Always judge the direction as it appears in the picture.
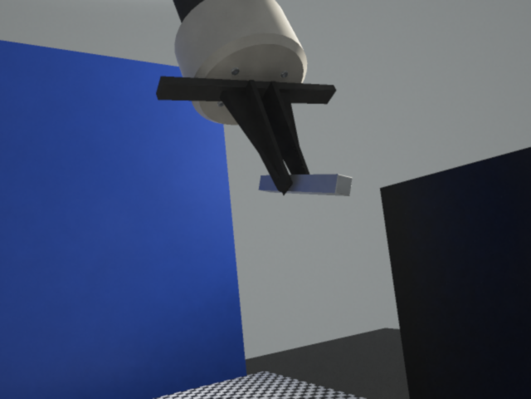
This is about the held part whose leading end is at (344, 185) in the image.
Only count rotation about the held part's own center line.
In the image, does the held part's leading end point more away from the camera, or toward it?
Toward

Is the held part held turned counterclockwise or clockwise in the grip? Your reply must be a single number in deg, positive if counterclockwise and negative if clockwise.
-13.7
